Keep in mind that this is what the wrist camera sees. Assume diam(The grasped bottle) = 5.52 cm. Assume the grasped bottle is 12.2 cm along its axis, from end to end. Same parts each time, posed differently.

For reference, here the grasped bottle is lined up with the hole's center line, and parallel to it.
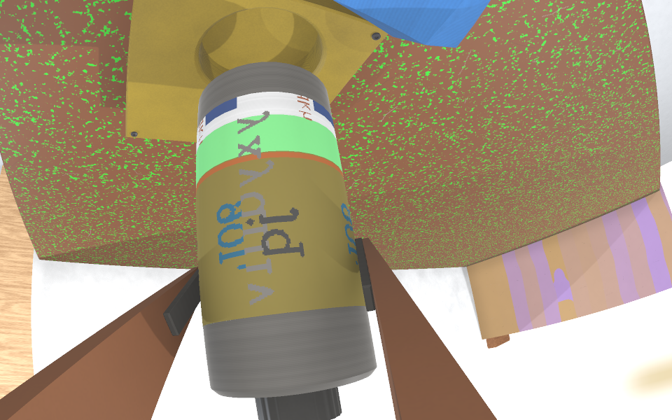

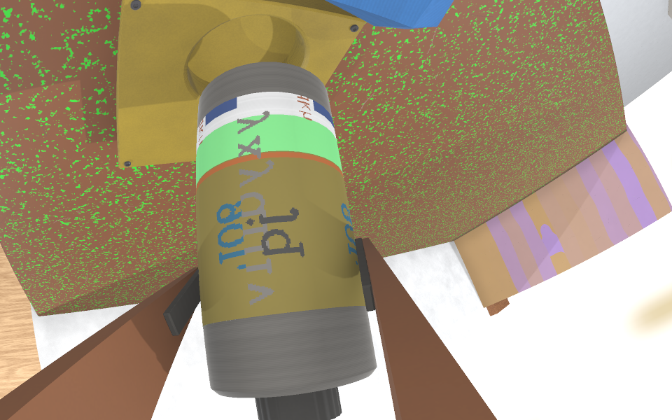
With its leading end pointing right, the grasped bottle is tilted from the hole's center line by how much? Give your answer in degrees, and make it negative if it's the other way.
12
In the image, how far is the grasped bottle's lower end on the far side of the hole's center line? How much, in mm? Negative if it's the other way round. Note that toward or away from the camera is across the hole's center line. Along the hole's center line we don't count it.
-4
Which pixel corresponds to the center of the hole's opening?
[248, 67]
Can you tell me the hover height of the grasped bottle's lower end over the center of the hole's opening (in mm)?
28 mm

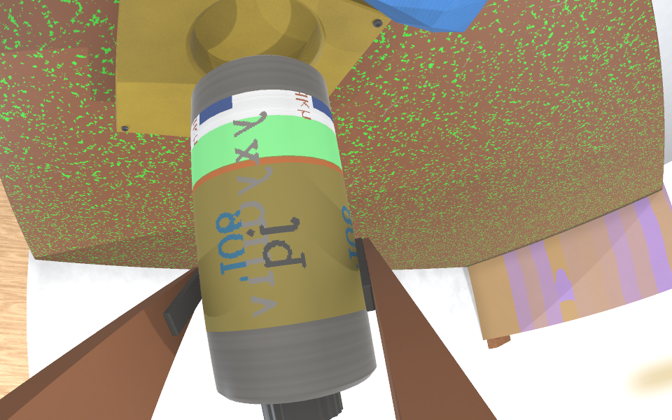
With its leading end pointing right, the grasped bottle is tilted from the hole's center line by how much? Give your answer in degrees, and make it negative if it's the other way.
-1
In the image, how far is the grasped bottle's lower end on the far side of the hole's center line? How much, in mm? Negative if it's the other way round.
3
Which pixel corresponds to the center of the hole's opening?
[255, 47]
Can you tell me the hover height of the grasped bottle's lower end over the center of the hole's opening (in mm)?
26 mm

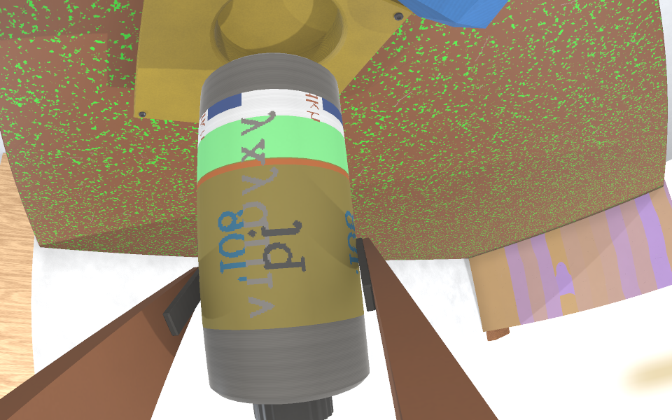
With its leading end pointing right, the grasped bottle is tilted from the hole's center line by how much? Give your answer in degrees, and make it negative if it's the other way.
2
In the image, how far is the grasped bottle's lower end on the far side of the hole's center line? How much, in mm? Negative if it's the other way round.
1
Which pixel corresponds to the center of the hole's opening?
[279, 36]
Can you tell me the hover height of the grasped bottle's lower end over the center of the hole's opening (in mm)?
31 mm

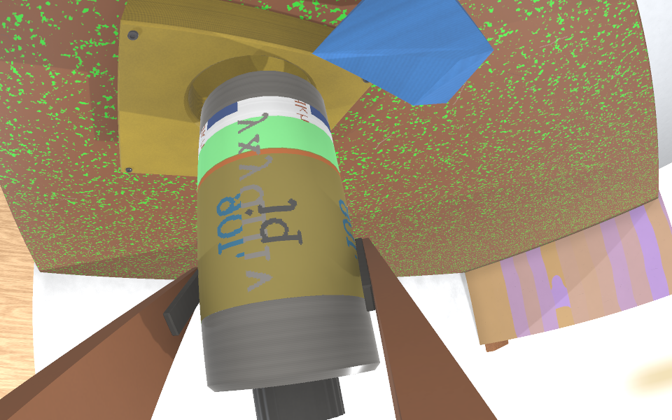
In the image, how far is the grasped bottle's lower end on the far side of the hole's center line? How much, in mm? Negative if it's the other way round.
-3
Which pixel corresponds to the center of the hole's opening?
[250, 103]
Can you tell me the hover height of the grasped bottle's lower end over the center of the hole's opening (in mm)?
10 mm

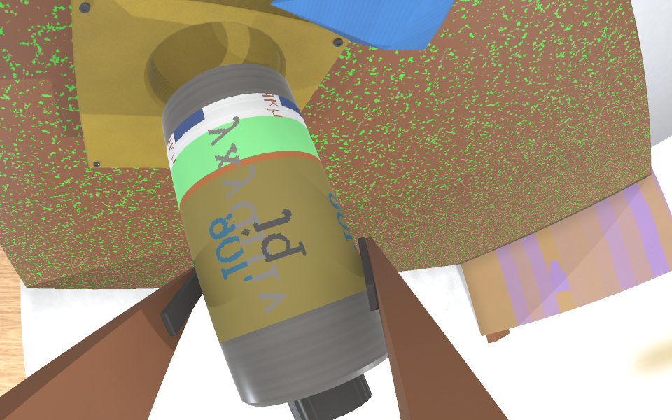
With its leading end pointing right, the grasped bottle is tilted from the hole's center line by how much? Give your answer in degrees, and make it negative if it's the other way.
-9
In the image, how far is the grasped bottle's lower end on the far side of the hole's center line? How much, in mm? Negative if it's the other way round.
3
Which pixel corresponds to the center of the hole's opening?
[215, 77]
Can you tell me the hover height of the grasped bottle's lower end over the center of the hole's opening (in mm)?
15 mm

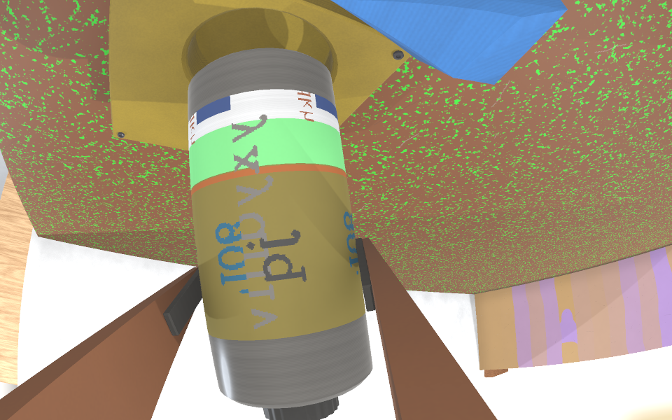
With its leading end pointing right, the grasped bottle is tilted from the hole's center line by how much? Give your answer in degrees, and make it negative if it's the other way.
-10
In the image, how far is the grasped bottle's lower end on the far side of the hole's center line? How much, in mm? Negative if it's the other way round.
1
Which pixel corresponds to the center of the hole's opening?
[258, 69]
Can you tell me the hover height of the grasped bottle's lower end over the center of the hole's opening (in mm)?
7 mm
